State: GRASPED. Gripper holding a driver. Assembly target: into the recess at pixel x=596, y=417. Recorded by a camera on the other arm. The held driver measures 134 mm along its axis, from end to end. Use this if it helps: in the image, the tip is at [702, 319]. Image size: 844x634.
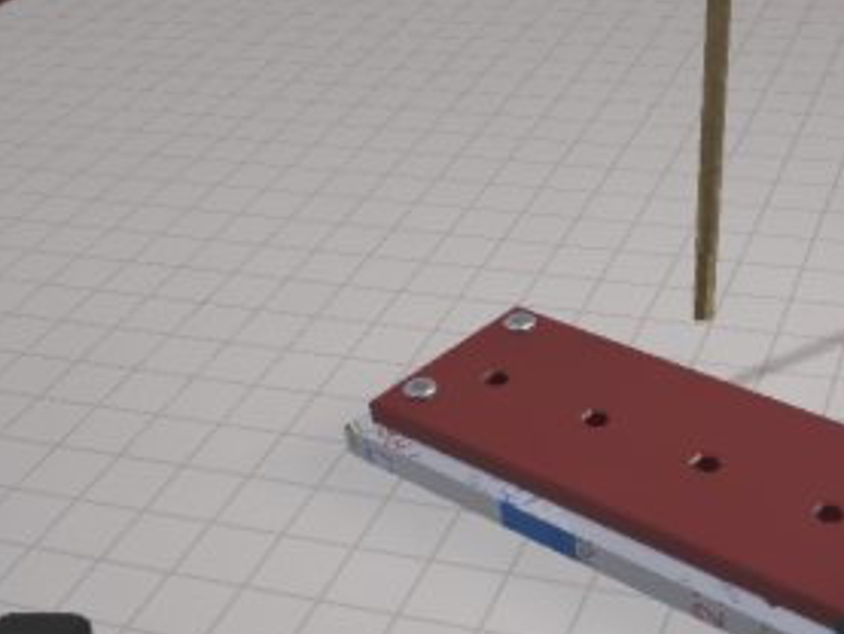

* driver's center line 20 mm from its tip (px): [710, 178]
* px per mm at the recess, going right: 7.1
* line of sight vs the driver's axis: 76 degrees
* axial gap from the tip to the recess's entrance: 2.7 mm
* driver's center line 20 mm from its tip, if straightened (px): [705, 189]
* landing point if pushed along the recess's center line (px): [702, 335]
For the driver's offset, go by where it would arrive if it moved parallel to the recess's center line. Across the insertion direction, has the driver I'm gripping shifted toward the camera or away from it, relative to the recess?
It has shifted away from the camera.
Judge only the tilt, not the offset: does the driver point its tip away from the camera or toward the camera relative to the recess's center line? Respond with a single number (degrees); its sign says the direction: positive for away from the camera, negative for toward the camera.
-16
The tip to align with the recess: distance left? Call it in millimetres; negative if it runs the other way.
15.5
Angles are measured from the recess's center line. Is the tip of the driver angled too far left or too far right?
Too far left
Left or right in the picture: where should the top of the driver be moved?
Left
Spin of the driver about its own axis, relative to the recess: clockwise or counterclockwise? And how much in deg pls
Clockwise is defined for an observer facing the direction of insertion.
Can't tell exactly from this view: probably between 26 degrees clockwise and 26 degrees counterclockwise. I'd look again from closer, or from another side.
